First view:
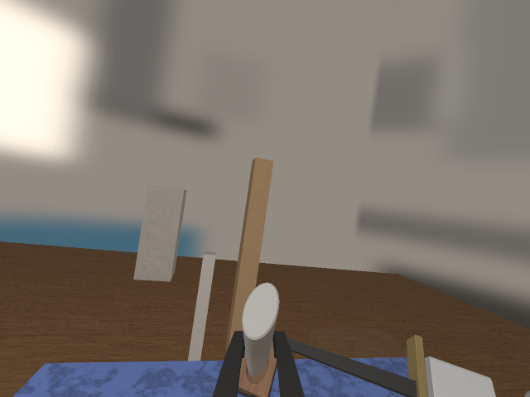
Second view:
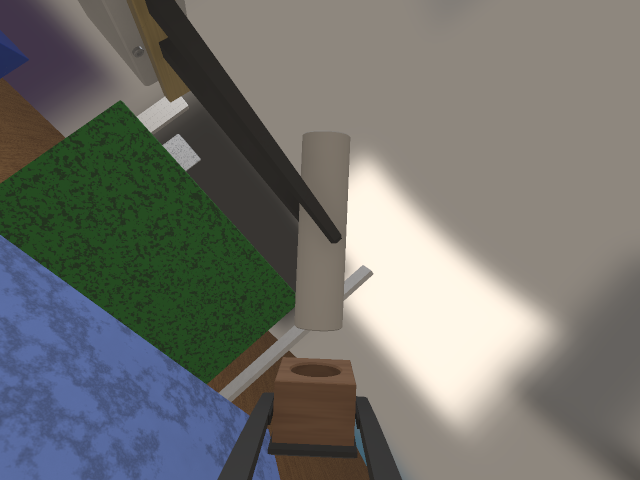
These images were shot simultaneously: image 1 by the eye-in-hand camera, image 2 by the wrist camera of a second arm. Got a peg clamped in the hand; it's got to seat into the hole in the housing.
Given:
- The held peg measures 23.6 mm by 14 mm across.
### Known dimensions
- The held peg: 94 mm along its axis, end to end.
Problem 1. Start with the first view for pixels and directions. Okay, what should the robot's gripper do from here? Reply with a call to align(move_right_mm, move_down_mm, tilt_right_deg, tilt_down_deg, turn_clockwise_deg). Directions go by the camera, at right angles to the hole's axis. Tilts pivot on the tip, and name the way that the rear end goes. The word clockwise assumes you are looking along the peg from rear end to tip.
align(-0.1, 0.3, 0, 0, 0)
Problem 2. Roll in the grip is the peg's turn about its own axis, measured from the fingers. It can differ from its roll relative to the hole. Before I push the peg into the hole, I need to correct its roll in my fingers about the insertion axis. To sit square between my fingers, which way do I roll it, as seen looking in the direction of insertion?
Counterclockwise
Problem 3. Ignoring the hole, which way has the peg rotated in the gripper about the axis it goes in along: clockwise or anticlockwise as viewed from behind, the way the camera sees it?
clockwise
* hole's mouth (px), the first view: (258, 362)
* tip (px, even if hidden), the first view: (258, 356)
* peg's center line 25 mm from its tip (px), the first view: (258, 348)
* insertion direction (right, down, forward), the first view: [-0.03, 0.69, 0.72]
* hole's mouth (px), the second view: (316, 369)
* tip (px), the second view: (318, 327)
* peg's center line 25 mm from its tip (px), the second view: (320, 276)
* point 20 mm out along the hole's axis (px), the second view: (317, 328)
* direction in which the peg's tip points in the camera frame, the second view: [-0.04, 1.00, 0.00]
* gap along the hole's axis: 20.5 mm
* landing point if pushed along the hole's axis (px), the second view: (316, 369)
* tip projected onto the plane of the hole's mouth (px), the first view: (258, 362)
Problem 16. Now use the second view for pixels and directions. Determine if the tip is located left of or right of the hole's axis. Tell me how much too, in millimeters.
right, 0.3 mm
